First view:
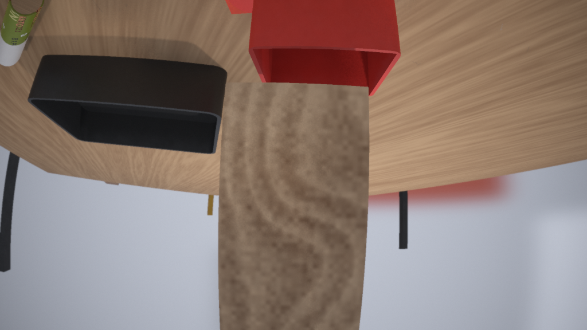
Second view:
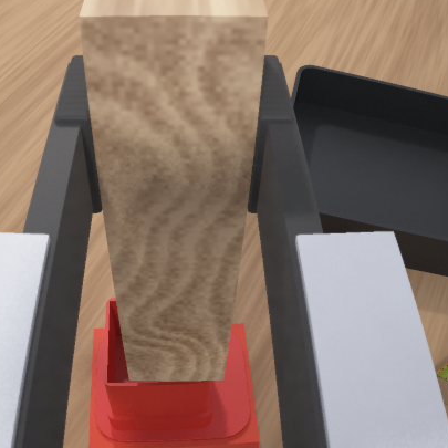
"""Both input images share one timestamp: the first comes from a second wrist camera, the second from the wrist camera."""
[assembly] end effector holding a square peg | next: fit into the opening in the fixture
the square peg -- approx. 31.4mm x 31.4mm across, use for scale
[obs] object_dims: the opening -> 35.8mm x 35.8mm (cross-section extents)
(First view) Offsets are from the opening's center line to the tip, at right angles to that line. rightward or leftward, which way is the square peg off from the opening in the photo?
leftward
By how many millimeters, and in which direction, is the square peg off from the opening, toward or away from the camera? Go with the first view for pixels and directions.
7.2 mm toward the camera
